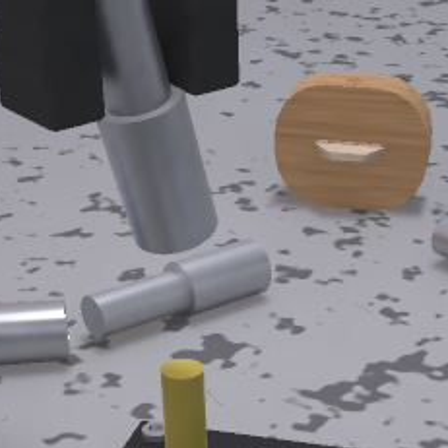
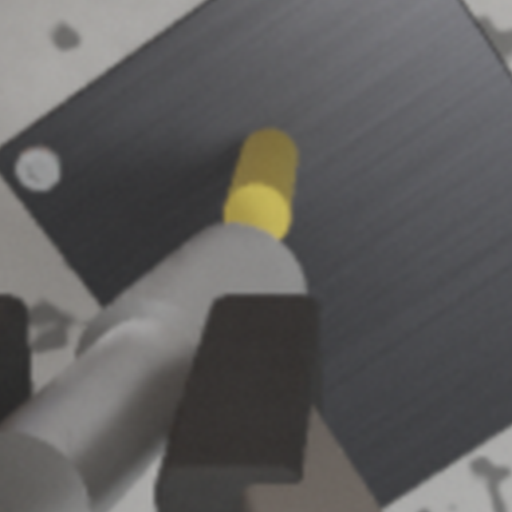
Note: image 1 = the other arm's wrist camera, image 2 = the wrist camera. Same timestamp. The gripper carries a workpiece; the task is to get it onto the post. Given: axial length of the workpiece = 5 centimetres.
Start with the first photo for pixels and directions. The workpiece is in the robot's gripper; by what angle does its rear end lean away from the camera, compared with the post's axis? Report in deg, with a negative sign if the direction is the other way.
-10
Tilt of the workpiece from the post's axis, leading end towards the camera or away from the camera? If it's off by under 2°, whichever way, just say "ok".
away
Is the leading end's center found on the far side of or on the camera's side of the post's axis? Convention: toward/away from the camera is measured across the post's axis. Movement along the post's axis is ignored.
camera's side
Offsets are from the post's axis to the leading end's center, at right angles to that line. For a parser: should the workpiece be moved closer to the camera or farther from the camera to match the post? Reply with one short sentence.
It should be moved farther from the camera.
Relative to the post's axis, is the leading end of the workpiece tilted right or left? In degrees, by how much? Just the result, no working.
11° right
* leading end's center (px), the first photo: (176, 230)
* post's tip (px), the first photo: (182, 368)
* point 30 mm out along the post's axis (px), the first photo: (173, 212)
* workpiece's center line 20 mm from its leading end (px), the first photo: (145, 125)
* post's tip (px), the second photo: (256, 216)
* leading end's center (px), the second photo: (239, 290)
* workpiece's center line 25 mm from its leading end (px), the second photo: (148, 377)
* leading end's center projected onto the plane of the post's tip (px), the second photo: (254, 223)
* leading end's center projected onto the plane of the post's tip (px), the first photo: (183, 370)
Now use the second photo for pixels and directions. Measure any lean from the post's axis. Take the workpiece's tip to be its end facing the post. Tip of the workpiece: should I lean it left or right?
Left.
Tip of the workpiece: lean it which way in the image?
Left
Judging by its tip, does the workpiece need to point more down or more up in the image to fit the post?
down
